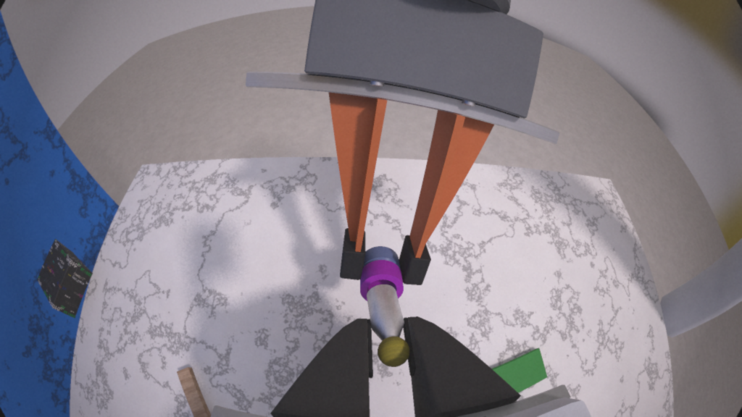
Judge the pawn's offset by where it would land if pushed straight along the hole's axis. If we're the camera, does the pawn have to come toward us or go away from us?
away from us
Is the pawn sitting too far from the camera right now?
No
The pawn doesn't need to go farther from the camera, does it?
Yes, it does.
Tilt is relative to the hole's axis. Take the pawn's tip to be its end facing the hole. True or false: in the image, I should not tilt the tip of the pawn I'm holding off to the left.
True
